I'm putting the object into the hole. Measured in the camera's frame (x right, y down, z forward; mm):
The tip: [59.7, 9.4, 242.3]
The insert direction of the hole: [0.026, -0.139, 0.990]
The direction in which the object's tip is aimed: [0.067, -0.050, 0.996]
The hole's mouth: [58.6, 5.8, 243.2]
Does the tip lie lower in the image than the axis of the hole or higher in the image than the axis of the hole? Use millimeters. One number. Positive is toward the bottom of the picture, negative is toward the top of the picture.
3.5
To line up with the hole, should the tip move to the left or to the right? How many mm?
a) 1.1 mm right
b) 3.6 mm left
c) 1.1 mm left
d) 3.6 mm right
c
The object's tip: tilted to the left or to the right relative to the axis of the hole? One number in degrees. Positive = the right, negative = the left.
2.3
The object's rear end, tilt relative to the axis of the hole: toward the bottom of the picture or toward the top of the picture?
Up
